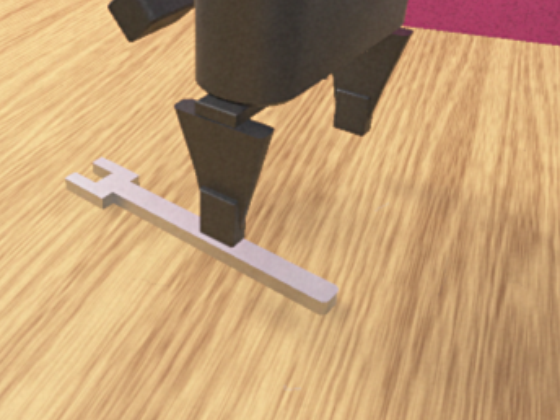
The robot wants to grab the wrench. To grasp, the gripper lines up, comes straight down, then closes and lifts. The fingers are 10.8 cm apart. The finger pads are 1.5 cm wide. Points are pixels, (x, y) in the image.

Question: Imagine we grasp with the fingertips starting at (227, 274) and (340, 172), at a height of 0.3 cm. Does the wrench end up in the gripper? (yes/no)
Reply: yes
